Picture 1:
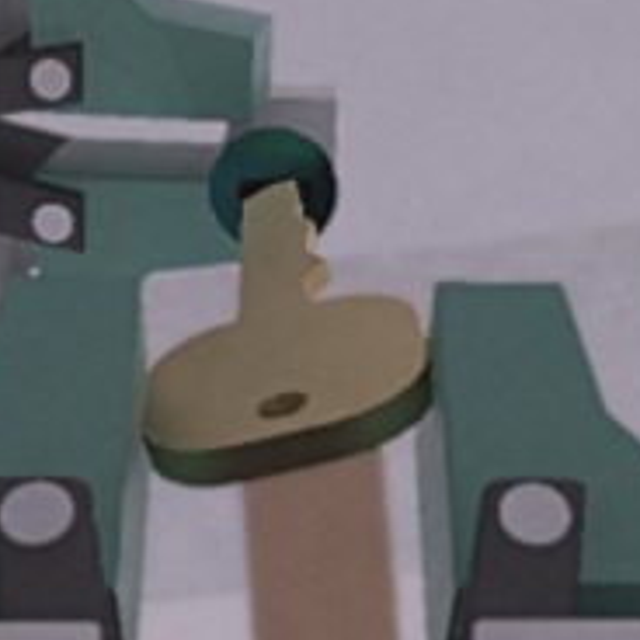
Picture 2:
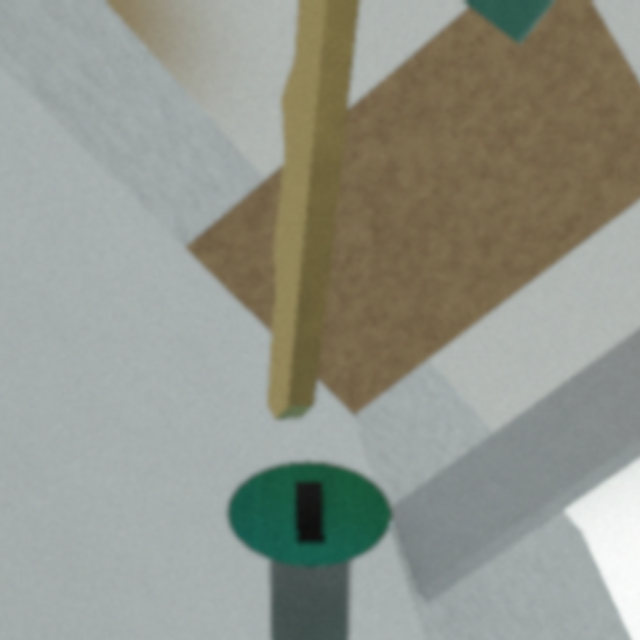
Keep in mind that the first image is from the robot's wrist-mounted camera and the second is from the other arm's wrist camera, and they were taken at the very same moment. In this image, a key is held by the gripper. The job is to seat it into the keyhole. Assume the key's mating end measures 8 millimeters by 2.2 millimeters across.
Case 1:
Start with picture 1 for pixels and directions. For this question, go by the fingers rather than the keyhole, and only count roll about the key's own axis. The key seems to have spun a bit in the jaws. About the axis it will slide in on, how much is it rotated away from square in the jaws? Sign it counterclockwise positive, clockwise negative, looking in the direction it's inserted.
15°

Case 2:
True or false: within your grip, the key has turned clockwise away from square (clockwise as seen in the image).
False
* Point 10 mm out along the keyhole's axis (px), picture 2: (310, 414)
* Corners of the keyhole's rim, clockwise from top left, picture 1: (235, 178), (312, 180), (311, 202), (234, 200)
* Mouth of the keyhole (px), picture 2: (309, 512)

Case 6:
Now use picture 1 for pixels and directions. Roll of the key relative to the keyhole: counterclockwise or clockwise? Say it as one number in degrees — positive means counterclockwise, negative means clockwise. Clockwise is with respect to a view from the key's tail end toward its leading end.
15
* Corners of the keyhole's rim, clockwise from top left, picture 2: (295, 481), (323, 482), (325, 544), (295, 544)

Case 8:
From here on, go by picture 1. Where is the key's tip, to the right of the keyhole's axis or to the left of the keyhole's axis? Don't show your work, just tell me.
Right
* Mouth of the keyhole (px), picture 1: (273, 190)
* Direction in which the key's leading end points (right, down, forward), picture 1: [-0.07, -0.36, 0.93]
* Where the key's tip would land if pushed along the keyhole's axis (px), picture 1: (289, 171)

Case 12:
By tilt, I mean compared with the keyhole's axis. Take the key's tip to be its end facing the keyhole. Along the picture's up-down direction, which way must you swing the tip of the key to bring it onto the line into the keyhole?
Downward

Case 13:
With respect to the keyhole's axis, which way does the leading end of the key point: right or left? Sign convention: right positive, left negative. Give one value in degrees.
-3

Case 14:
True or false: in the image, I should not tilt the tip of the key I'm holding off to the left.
True
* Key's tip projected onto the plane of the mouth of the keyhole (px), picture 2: (285, 499)

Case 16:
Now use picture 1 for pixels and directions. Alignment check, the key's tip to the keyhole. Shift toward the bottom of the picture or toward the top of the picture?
Down
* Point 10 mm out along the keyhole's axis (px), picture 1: (268, 214)
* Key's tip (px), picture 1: (285, 192)
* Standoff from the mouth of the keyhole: 0.0091 m
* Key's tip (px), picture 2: (284, 411)
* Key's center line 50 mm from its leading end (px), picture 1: (287, 418)
